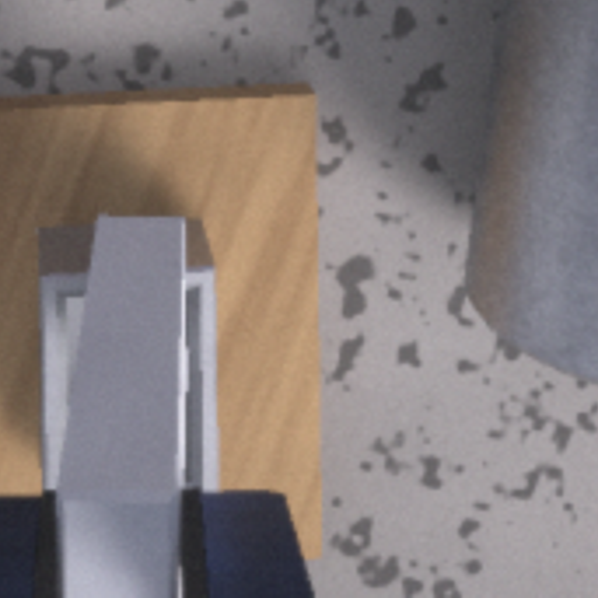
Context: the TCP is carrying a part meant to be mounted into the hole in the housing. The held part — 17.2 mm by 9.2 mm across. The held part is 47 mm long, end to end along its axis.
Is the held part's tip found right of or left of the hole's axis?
Right
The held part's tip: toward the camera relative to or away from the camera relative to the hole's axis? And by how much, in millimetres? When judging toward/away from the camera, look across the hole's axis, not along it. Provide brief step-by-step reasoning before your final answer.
Leading end at [142, 293], hole at [130, 397]
Gap along the axis ≈ 2.5 mm
Pushed straight in, it lands at [140, 282]
Its miss has a component of 110.4 px toward the camera
Scale that way ≈ 9.14 px/mm
Offset = 110.4 / 9.14 = 12.1 mm
Answer: Toward, 12.1 mm
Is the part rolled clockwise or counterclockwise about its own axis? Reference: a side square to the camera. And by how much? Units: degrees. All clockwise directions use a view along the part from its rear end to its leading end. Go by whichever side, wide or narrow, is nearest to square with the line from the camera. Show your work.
Across its leading end, its midline runs from [104, 292] to [179, 293]
Square to the camera, that would run from [105, 289] to [179, 296]
So it's rolled about 5° counterclockwise
Answer: Counterclockwise, 5 deg
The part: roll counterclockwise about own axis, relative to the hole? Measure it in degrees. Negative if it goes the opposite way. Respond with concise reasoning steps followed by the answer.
Across its leading end, its midline runs from [104, 292] to [179, 293]
Matched to the hole, that would run from [104, 292] to [179, 293]
So it's rolled about 0°
Answer: 0
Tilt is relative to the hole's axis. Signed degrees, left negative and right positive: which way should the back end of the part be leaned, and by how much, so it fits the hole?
+8°
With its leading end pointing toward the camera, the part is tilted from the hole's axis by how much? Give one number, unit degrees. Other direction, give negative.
0
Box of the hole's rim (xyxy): [67, 295, 192, 499]
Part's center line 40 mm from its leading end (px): [122, 545]
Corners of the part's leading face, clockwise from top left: [103, 218], [179, 219], [180, 367], [105, 366]
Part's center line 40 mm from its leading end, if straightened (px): [188, 530]
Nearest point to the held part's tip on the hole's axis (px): [132, 409]
